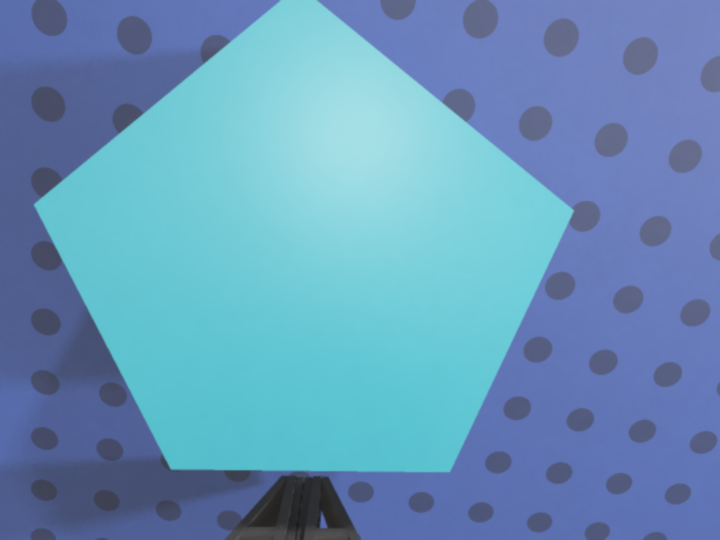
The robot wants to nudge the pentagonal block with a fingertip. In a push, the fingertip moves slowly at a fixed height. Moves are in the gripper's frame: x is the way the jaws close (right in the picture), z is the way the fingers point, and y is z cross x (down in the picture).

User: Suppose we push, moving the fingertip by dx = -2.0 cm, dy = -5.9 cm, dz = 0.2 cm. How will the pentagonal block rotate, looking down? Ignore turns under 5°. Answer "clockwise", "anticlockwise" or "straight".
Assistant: clockwise
